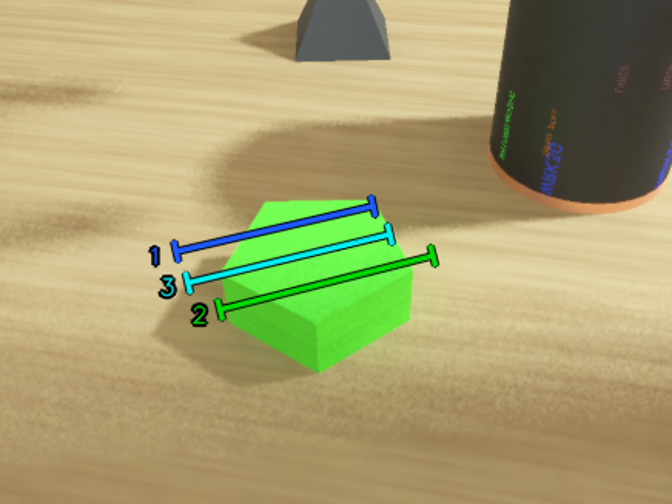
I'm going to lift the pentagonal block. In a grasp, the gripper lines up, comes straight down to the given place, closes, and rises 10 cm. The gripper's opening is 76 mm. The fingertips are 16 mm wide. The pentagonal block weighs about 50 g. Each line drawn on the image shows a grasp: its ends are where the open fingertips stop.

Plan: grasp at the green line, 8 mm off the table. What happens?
It's held firmly, and lifts cleanly.
